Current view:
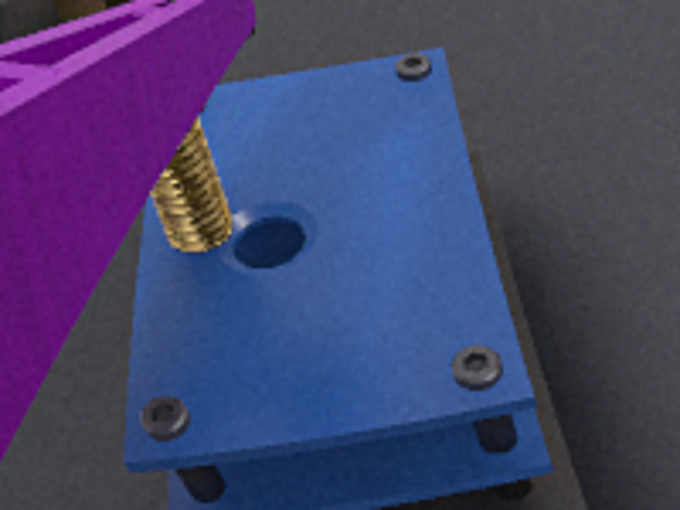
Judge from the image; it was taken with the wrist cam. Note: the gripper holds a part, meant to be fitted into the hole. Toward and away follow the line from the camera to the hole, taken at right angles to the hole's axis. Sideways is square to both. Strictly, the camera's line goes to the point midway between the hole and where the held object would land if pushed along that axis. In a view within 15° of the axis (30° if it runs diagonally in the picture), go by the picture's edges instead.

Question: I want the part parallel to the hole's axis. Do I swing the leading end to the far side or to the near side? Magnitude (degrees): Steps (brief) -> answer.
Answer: If it were straight, the part would be seen about 51° from end-on
It's seen about 53° from end-on
Its back end leans 53 - 51 = 2° to the far side, so its leading end points to the near side
Answer: far side, 2 deg
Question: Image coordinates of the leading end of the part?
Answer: (201, 231)
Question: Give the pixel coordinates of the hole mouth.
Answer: (266, 236)
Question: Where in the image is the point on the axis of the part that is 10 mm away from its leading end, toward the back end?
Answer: (181, 175)
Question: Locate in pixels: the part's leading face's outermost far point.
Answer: (195, 212)
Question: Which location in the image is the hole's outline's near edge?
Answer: (277, 260)
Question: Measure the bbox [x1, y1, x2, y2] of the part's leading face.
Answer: [169, 210, 233, 254]
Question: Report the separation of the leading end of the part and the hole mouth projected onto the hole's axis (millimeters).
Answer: 0.3 mm
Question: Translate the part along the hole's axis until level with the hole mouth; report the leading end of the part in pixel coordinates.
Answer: (202, 233)
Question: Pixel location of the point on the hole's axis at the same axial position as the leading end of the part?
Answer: (266, 234)
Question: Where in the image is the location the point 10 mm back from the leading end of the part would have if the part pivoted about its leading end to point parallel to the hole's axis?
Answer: (180, 177)
